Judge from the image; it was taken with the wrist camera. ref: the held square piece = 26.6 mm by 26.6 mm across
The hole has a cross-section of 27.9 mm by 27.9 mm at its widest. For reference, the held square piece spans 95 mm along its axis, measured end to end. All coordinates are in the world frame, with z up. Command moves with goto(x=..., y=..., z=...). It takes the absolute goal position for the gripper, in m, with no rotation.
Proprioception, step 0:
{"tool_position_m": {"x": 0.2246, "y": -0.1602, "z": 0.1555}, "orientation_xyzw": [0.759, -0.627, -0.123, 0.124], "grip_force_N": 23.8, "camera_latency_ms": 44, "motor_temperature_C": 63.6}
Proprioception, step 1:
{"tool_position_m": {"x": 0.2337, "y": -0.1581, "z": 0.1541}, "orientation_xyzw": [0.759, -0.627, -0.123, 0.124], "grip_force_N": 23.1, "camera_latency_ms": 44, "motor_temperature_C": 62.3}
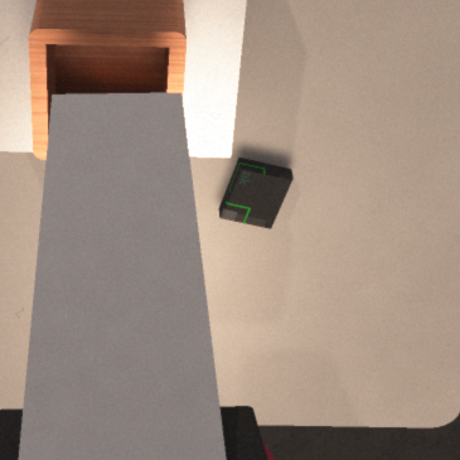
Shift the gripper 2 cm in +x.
goto(x=0.2537, y=-0.1581, z=0.1541)
